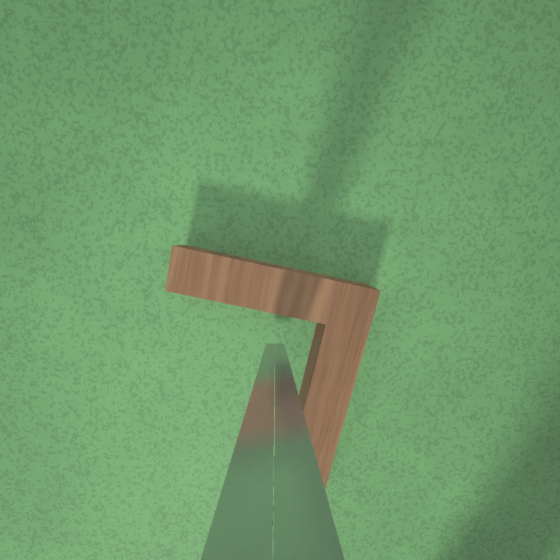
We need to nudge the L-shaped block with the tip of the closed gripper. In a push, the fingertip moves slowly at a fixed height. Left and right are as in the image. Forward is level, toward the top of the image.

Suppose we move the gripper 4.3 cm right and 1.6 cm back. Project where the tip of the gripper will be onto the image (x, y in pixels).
[350, 371]

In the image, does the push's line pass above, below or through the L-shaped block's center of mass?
Through it

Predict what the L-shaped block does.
It slides along with almost no turn.
